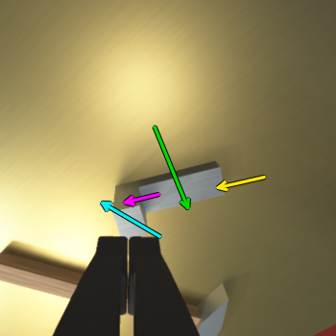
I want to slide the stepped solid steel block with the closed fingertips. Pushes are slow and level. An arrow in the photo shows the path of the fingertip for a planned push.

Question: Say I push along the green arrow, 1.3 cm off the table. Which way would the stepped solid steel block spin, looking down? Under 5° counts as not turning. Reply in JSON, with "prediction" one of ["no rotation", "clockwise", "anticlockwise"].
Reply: {"prediction": "clockwise"}
